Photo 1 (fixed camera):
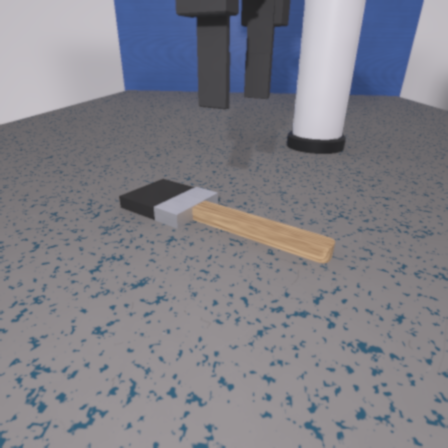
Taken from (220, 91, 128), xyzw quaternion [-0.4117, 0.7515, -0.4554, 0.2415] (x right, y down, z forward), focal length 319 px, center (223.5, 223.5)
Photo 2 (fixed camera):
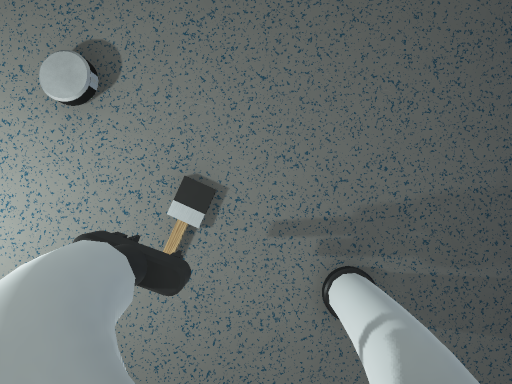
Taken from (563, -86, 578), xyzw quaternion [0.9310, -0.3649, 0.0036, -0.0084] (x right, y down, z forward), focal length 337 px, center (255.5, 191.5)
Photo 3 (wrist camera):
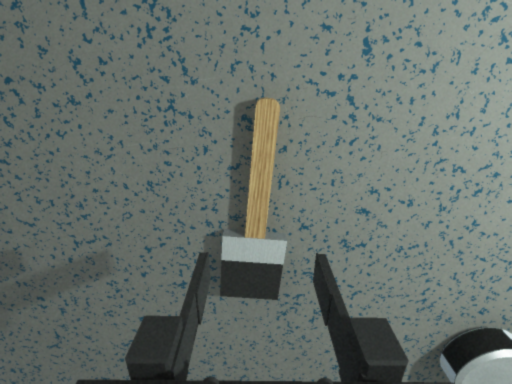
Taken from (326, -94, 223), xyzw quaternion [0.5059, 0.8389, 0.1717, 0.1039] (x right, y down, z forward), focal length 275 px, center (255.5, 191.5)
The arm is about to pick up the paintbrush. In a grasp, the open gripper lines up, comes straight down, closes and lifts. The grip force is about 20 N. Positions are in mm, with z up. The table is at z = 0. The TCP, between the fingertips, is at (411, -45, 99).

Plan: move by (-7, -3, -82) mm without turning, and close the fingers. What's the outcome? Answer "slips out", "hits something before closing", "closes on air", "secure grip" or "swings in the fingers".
closes on air

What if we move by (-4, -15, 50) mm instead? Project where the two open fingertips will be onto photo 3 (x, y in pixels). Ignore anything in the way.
(155, 328) and (311, 329)

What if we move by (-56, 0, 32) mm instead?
(257, 213) and (411, 214)

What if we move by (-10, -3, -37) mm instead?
(219, 217) and (307, 218)

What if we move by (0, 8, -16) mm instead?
(225, 253) and (319, 254)
